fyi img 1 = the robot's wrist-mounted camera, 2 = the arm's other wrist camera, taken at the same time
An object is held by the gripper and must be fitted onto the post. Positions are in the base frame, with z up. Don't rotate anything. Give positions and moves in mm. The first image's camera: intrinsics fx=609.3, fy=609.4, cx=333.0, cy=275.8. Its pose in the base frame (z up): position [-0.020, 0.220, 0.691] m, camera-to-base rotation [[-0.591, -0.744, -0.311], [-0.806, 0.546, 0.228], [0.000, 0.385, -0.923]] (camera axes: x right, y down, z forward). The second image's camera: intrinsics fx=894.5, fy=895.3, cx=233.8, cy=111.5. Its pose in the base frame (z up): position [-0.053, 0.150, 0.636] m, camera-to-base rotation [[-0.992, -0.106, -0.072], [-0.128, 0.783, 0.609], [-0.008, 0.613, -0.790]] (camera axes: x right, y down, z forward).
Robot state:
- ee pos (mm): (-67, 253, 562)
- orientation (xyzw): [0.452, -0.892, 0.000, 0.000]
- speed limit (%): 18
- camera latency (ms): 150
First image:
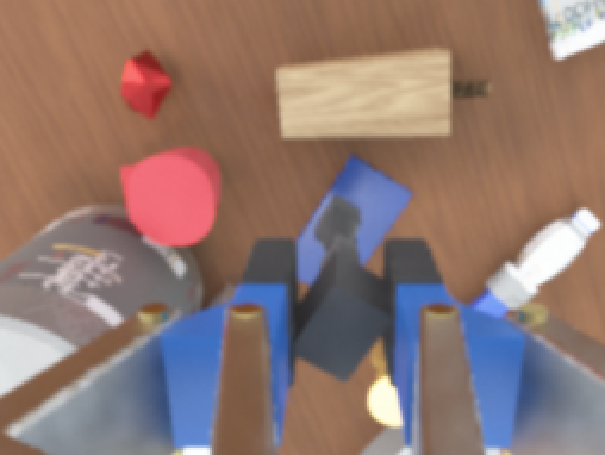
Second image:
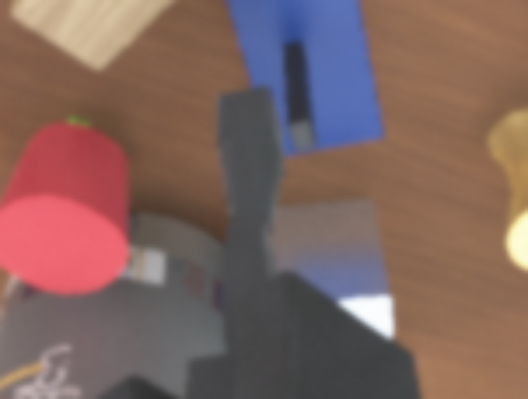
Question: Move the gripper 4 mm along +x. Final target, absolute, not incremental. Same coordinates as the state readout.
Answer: (-63, 253, 562)

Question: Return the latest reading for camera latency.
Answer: 150 ms

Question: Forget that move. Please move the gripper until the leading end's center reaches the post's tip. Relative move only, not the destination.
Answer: (-11, 4, 0)
